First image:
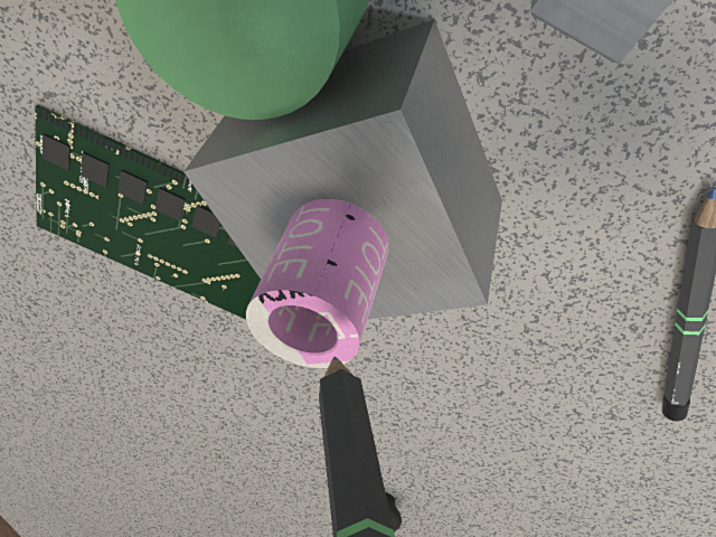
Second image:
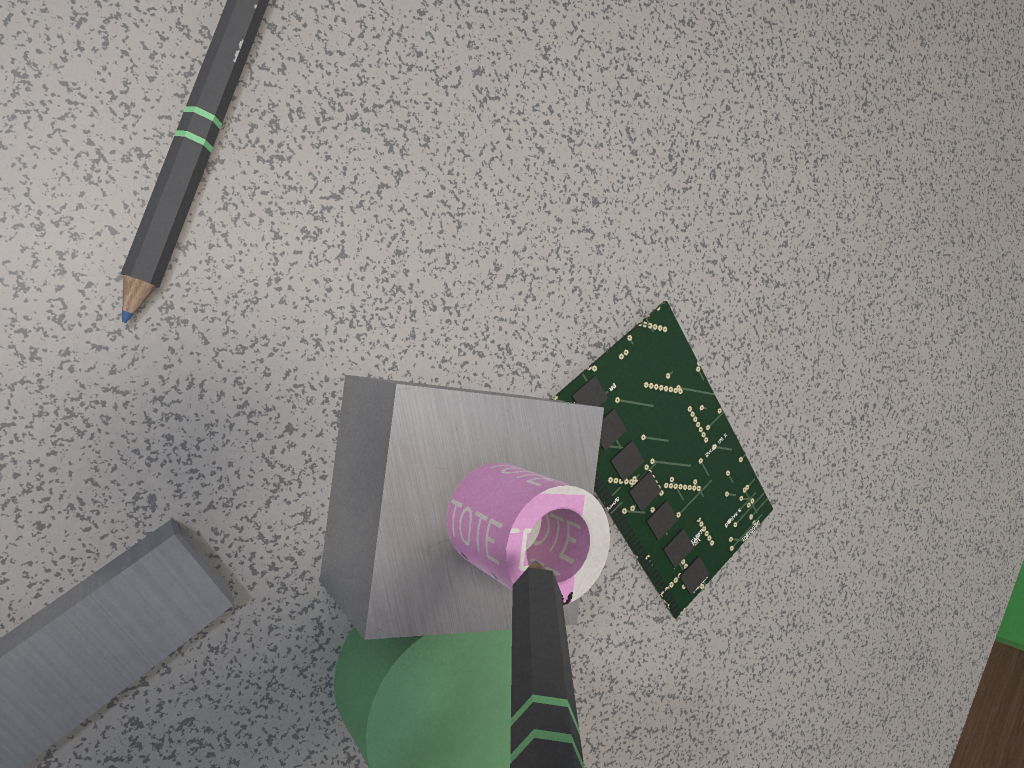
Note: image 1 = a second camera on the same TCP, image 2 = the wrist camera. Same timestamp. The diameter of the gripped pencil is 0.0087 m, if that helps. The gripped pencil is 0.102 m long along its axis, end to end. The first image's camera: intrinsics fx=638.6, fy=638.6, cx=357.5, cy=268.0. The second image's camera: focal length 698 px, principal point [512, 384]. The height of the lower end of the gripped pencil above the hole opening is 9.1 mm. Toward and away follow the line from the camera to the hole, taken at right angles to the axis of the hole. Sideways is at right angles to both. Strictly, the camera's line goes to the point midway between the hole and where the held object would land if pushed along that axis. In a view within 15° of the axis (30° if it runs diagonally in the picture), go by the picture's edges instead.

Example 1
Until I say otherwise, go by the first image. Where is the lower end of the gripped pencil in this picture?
[334, 358]
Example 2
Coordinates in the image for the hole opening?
[301, 331]
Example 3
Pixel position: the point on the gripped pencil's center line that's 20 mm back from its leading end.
[344, 420]
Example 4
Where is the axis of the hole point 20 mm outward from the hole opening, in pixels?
[271, 408]
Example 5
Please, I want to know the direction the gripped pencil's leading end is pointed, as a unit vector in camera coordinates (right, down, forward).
[-0.12, -0.40, 0.91]
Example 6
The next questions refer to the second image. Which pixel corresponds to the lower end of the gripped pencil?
[535, 562]
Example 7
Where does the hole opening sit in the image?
[560, 546]
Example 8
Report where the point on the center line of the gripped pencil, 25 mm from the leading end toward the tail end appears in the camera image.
[539, 632]
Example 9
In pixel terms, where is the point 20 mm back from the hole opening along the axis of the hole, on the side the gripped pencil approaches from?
[618, 575]
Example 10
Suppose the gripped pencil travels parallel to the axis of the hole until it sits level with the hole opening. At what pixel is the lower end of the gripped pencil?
[512, 549]
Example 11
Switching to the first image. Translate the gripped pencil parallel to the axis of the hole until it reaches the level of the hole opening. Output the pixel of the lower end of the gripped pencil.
[346, 324]
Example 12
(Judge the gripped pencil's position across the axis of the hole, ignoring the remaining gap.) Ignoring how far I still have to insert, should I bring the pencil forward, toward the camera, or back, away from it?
I should bring it back.
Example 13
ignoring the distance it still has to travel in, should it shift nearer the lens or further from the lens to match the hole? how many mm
further from the lens, 7.9 mm
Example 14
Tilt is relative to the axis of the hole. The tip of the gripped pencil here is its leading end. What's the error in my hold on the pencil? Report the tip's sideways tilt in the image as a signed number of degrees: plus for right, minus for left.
-14°
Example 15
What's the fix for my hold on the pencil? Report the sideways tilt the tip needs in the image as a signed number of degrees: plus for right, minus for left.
14°
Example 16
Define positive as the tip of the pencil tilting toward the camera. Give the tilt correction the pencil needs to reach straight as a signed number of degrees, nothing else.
27
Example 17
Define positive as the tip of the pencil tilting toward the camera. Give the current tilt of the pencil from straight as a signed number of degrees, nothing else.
-27
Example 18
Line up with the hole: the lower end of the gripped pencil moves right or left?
left
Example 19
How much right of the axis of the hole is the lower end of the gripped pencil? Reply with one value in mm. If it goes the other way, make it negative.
8.4
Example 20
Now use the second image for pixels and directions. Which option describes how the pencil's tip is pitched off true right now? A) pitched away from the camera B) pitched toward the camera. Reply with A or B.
A
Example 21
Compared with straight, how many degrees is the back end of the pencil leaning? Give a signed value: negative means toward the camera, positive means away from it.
-22°
